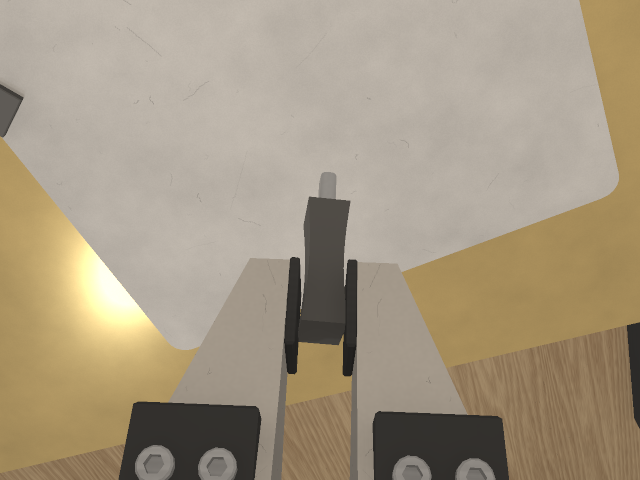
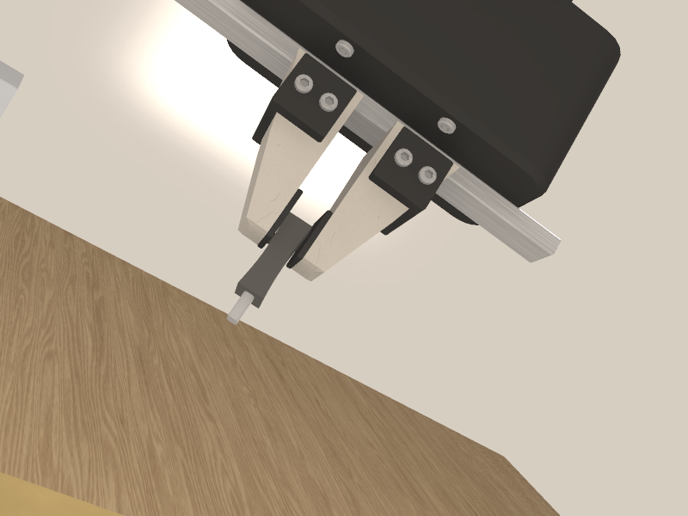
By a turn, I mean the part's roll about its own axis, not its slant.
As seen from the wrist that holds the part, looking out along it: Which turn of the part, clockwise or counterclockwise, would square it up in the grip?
counterclockwise
